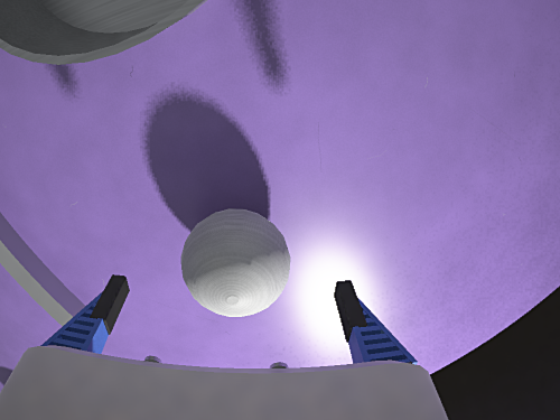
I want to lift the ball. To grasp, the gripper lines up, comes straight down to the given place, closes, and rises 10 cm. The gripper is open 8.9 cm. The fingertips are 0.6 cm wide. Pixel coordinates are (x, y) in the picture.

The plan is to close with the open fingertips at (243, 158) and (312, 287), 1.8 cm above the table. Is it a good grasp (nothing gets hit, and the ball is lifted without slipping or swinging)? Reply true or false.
false
